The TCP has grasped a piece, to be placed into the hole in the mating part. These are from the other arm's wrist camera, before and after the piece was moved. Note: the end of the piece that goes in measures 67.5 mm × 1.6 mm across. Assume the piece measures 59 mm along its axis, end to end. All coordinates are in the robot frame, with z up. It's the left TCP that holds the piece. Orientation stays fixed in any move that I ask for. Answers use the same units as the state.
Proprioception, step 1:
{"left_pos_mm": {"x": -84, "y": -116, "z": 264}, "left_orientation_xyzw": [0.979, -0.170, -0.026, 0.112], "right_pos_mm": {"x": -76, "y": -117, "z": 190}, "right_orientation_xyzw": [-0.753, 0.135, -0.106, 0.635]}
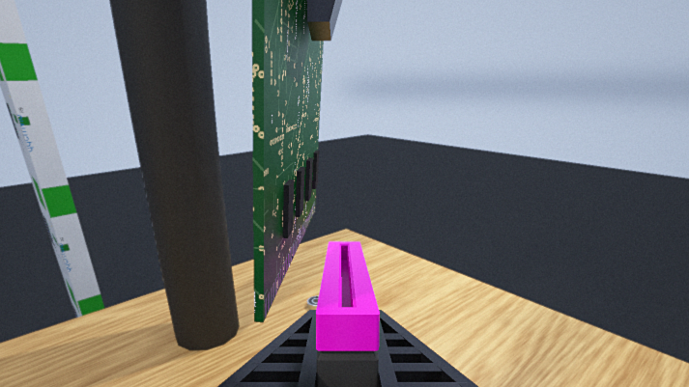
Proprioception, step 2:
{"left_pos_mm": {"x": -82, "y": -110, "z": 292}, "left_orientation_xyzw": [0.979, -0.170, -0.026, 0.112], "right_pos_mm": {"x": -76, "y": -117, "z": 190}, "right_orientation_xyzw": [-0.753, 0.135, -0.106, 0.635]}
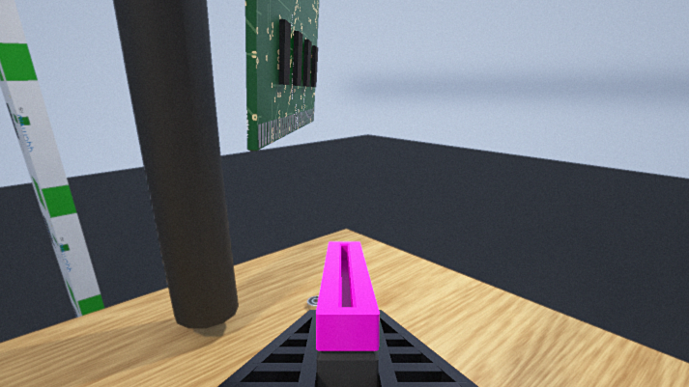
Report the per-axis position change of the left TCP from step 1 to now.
{"x": 2, "y": 6, "z": 28}
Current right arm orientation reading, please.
[-0.753, 0.135, -0.106, 0.635]
